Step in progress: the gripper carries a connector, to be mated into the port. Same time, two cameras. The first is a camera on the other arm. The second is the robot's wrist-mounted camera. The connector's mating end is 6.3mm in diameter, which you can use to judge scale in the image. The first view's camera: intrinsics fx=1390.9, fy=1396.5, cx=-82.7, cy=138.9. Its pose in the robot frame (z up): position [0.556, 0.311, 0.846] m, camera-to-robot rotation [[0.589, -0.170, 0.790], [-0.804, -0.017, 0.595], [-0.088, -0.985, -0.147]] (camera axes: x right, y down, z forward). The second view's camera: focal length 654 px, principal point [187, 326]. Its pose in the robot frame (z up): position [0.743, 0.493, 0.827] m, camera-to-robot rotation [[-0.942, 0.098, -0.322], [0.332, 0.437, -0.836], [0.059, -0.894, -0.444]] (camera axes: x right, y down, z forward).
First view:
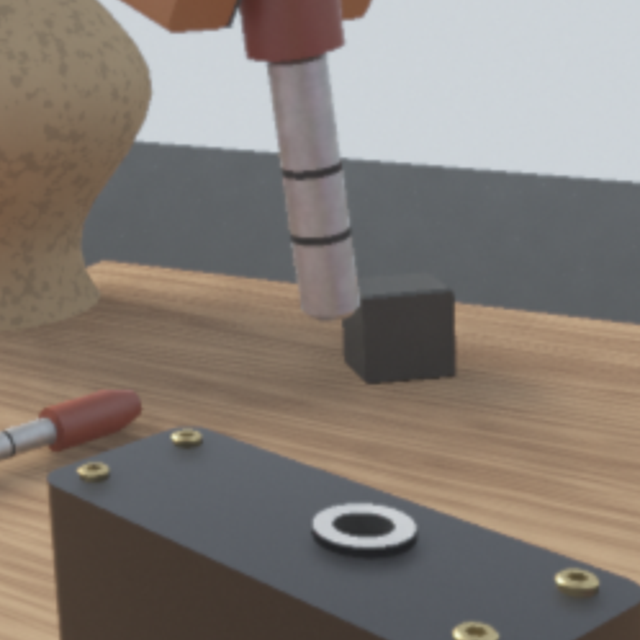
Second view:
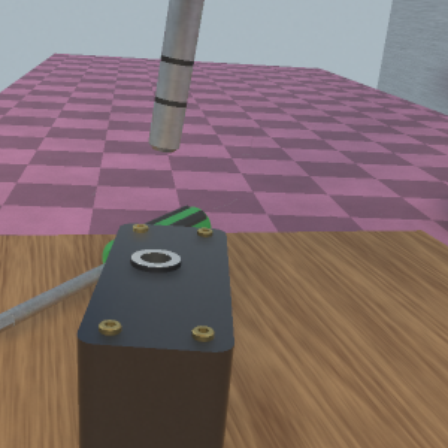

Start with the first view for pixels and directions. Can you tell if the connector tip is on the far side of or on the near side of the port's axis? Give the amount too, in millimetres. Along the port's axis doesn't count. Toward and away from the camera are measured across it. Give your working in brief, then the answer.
The first view: leading end at [331, 313], port at [363, 525]
The second view: leading end at [163, 149], port at [156, 257]
Let g be the gap along the axis, d the offset away from the first view's camera, and s the offset to the right in the first view
s ≈ -2.4 mm
In the first view it looks 22.5 mm out along the axis: 0.91 g + 0.41 d = 22.5
In the second view it looks 0.6 mm across the axis (right is positive): -0.79 d - 0.61 s = 0.6
Solving: g = 24.2 mm, d = 1.1 mm
Final answer: 1.1 mm to the far side
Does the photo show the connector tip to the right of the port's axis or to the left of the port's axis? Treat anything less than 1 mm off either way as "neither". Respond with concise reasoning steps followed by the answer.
Leading end at [331, 313], port at [363, 525]
Gap along the axis ≈ 24.2 mm
Pushed straight in, it lands at [341, 519]
Its miss has a component of 22.4 px left
Scale that way ≈ 9.25 px/mm
Offset = 22.4 / 9.25 = 2.4 mm
Final answer: Left
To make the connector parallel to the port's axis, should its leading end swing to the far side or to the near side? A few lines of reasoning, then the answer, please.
If it were straight, the connector would be seen about 74° from end-on
It's seen about 69° from end-on
Its rear end leans 74 - 69 = 5° to the near side, so its leading end points to the far side
Final answer: Near side
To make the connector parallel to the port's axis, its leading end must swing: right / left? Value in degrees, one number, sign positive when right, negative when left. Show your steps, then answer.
Leading end at [331, 313]
30 mm back along its center line: [295, 50]
If it were straight, that would be at [319, 44]
The difference has a component of 23.8 px left
At about 9.66 px/mm, that's 23.8 / 9.66 = 2.5 mm
Its rear end leans asin(2.5 / 30) = 5° that way, so its leading end points right
Final answer: -5
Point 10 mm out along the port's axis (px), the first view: [359, 439]
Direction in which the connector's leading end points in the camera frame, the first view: [0.19, 0.96, 0.20]
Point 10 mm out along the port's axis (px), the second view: [157, 214]
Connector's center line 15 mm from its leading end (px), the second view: [175, 71]
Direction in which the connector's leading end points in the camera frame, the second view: [-0.17, 0.88, 0.45]
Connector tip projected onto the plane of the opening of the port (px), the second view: [158, 262]
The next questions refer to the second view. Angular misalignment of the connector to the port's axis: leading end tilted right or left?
Left
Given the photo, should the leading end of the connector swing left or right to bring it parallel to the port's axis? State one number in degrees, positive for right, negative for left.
7
